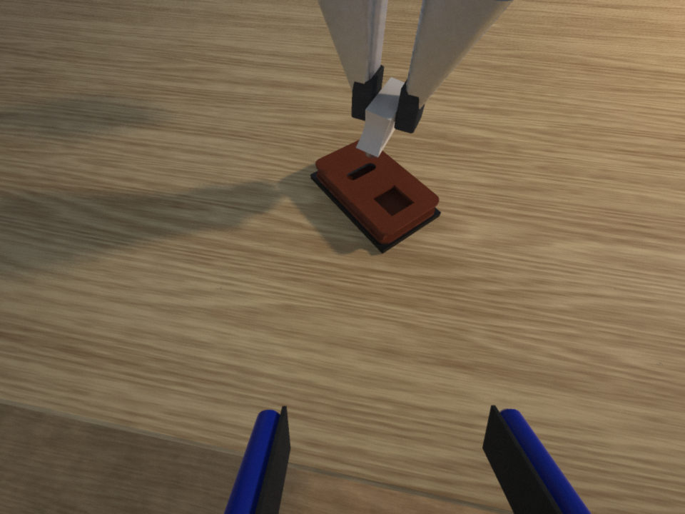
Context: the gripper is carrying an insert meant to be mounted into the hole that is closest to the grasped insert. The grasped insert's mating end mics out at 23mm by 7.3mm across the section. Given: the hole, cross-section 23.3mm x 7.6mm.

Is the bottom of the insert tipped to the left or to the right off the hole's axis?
Left

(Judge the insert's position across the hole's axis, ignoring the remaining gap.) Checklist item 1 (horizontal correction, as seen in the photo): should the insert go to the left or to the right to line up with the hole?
Left

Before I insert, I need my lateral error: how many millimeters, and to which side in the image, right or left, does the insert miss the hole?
6.8 mm, right

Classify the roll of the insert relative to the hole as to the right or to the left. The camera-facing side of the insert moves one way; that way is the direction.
Right

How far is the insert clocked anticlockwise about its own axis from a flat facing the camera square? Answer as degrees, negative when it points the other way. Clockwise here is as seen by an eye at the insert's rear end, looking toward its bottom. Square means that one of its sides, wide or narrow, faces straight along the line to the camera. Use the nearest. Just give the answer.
-9
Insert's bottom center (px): (374, 147)
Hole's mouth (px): (361, 171)
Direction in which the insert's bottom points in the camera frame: [-0.17, 0.52, 0.84]
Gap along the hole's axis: 2.18 cm
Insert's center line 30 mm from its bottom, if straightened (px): (380, 98)
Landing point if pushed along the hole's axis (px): (371, 175)
